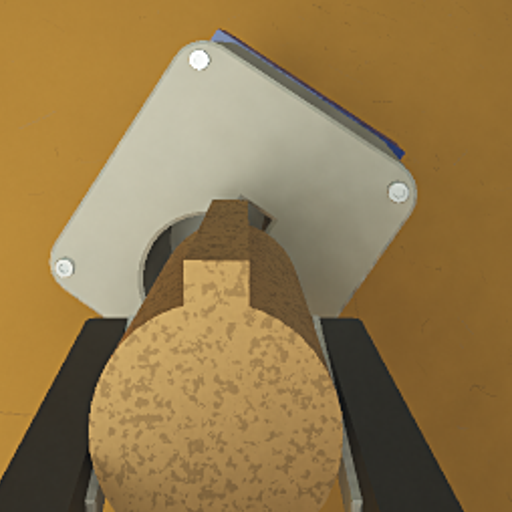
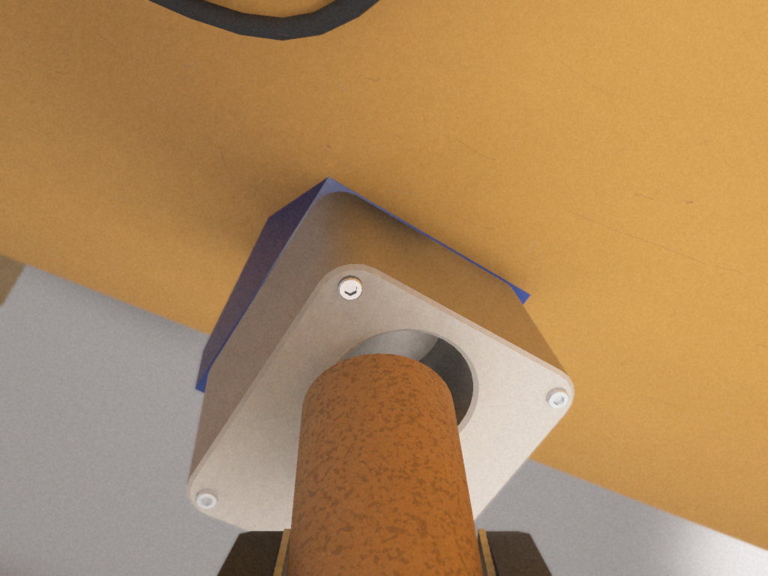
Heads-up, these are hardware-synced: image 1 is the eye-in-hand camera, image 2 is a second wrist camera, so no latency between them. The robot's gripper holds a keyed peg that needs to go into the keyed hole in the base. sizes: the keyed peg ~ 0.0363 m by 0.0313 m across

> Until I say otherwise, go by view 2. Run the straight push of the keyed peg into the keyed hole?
No. Tilt the keyed peg's rear end 6° right and 6° towards the camera, pivoting on its tip. Twist it 33° clockwise, as seen from its rear end. Shift the keyed peg 5.5 mm right and 1.2 mm away from the camera. Then guide it straight in.

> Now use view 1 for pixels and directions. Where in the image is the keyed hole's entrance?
x=208, y=282

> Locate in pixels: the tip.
x=229, y=292

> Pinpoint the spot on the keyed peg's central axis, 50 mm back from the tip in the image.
x=221, y=374

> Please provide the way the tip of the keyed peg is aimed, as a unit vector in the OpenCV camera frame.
[0.03, 0.07, 1.00]

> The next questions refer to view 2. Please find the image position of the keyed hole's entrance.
x=401, y=397

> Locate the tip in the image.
x=378, y=413

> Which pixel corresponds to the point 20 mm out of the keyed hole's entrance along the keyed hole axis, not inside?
x=416, y=458

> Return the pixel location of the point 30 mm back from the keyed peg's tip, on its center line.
x=382, y=535

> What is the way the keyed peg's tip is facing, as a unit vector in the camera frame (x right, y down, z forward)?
[-0.03, -0.53, 0.85]

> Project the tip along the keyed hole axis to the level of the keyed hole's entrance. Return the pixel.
x=375, y=399

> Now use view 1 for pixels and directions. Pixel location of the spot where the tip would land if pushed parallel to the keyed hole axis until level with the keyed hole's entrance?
x=232, y=284
